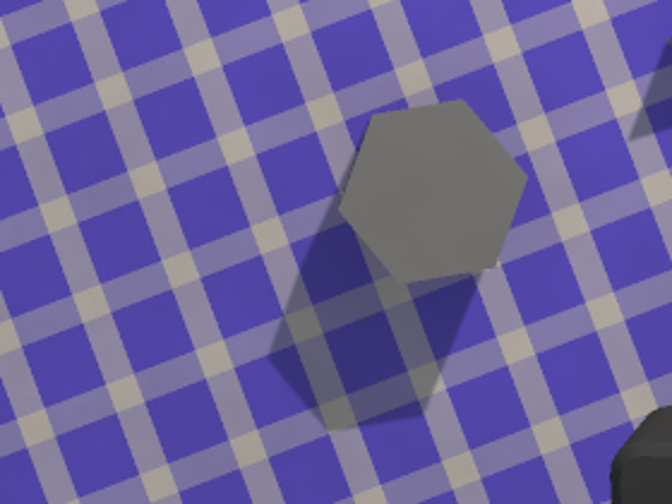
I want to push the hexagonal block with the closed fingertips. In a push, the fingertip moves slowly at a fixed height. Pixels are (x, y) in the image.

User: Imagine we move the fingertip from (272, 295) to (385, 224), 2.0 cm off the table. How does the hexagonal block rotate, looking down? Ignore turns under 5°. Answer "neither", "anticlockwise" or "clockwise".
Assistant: neither
